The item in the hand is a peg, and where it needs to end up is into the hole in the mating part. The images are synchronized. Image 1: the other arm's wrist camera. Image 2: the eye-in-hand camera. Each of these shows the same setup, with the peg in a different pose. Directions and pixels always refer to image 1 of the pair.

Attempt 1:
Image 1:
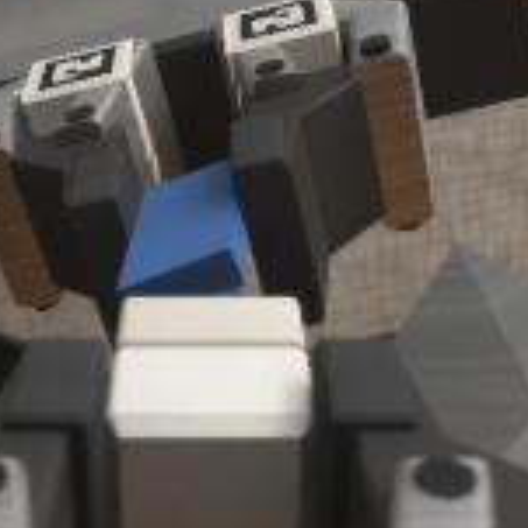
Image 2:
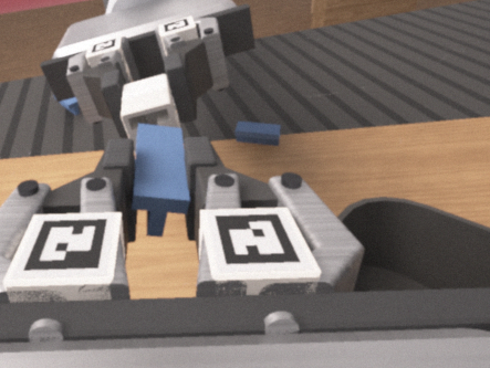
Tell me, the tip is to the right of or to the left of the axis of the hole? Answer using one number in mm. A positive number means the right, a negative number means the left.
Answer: -2
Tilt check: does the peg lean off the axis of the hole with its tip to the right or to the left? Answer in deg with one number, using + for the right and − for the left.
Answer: -2
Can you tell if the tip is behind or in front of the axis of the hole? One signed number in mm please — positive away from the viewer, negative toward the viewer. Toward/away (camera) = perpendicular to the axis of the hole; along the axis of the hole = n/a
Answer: -1
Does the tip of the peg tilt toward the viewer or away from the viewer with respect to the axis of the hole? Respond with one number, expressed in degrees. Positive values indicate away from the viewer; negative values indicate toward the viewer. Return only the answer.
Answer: 0
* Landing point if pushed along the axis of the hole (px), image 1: (196, 363)

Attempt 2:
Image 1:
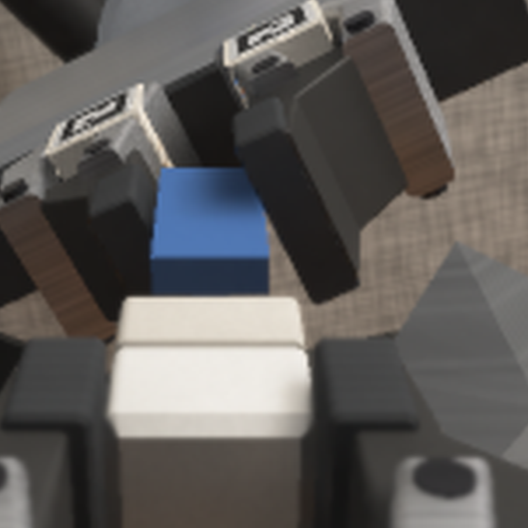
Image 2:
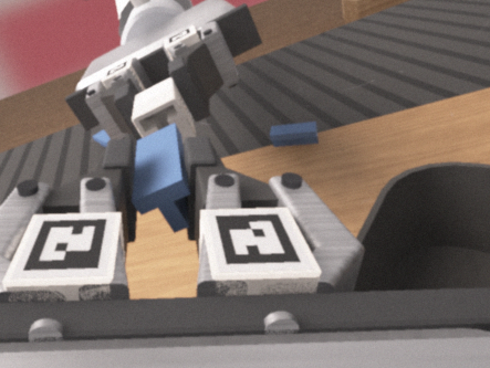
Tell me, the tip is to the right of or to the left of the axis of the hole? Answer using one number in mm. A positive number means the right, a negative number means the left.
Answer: 0
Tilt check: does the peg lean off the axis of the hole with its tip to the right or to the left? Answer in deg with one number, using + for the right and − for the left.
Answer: 0
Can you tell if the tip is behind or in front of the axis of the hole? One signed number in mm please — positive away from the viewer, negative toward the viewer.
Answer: 0
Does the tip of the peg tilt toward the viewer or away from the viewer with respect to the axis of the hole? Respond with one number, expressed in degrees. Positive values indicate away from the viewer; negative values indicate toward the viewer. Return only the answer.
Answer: 0
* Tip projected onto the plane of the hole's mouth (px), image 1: (210, 373)

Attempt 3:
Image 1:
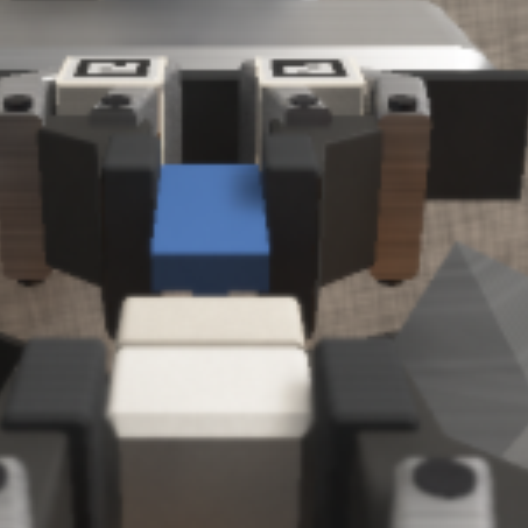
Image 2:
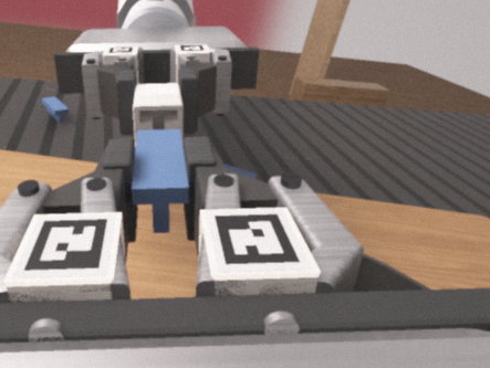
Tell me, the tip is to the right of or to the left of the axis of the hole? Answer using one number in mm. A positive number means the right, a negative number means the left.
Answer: 0
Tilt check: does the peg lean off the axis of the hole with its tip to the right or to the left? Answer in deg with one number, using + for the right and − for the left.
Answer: 0
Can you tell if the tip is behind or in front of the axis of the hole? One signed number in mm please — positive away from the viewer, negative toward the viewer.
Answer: 0
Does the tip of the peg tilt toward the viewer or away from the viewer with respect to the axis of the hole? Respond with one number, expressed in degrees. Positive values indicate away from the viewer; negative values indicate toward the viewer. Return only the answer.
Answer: 0
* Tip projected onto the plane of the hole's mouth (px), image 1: (210, 372)

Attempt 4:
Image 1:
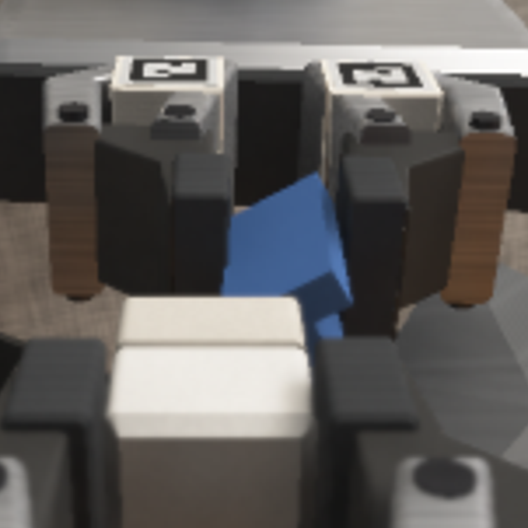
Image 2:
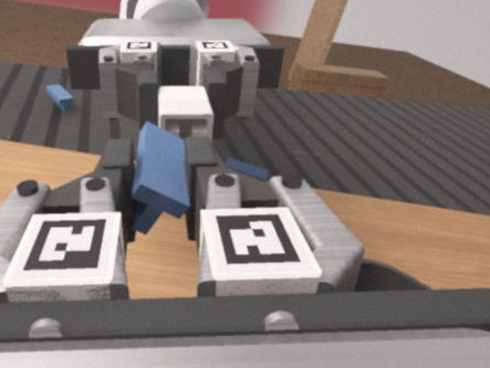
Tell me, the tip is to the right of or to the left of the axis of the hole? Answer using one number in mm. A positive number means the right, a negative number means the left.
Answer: 11
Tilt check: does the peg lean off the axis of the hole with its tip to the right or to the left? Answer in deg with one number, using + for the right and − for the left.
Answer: -2
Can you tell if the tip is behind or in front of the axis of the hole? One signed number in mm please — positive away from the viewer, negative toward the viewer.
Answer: 1
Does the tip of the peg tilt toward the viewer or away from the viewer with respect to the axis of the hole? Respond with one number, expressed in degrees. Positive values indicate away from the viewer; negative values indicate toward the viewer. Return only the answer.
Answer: 0
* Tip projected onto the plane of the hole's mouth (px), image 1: (309, 373)
